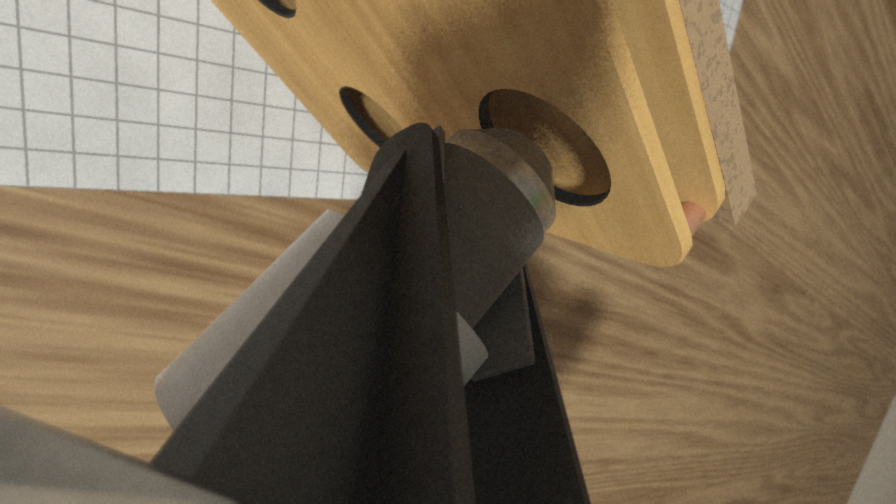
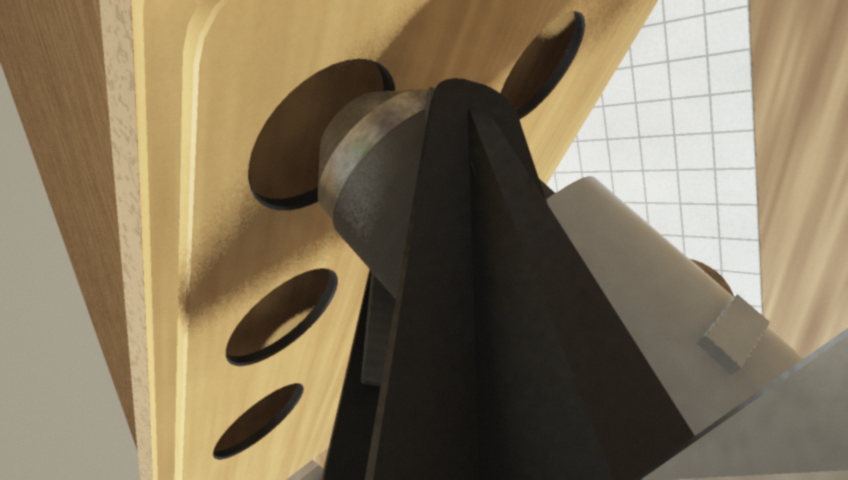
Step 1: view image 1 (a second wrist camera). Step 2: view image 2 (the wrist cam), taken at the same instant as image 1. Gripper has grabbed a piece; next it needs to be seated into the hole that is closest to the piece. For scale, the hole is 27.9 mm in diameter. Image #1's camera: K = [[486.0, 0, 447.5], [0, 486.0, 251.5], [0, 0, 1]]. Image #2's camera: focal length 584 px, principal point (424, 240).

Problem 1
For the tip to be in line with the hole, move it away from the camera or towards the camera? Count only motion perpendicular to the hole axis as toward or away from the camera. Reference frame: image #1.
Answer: Towards
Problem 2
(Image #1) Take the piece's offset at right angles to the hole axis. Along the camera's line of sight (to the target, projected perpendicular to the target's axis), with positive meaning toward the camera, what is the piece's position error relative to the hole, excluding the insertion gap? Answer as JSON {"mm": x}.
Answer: {"mm": -4.7}
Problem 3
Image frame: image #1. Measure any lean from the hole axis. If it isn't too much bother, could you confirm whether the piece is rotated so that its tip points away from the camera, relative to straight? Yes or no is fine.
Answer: Yes
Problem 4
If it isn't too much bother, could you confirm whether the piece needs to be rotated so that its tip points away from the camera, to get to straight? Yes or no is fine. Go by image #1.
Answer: No
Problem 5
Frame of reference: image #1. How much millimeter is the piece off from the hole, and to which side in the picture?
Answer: 2.0 mm to the left
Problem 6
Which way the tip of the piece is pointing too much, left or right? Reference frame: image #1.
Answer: It points too much to the right.
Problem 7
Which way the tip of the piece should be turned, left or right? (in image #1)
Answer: It should be turned to the left.
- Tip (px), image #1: (522, 157)
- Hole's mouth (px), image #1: (540, 152)
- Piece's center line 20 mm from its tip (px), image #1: (455, 231)
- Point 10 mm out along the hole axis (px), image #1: (507, 191)
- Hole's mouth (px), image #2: (327, 140)
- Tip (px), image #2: (355, 128)
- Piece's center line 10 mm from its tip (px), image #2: (396, 169)
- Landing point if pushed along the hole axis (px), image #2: (352, 125)
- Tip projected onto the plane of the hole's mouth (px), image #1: (525, 154)
